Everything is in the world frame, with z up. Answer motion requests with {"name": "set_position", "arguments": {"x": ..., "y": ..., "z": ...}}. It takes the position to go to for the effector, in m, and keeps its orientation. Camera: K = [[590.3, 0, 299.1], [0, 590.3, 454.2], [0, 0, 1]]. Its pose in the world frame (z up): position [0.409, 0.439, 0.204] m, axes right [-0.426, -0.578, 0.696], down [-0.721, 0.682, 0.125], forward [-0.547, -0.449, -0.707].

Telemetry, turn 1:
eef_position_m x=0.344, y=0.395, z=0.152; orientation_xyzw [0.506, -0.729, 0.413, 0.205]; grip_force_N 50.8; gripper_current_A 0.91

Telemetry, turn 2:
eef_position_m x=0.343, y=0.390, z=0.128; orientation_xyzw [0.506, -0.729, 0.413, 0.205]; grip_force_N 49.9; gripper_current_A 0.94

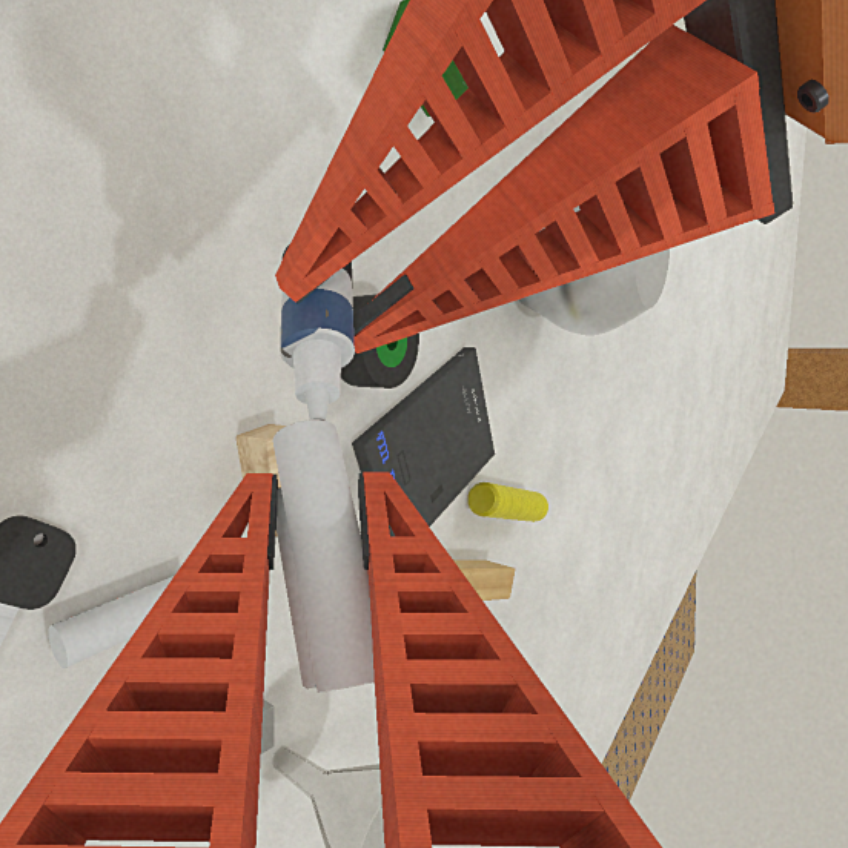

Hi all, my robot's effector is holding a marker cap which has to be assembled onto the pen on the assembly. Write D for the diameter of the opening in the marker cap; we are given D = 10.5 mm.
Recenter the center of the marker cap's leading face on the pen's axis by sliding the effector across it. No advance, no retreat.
{"name": "set_position", "arguments": {"x": 0.343, "y": 0.389, "z": 0.131}}
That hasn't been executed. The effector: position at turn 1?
x=0.344, y=0.395, z=0.152
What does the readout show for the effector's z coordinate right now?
0.128 m
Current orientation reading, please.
[0.506, -0.729, 0.413, 0.205]
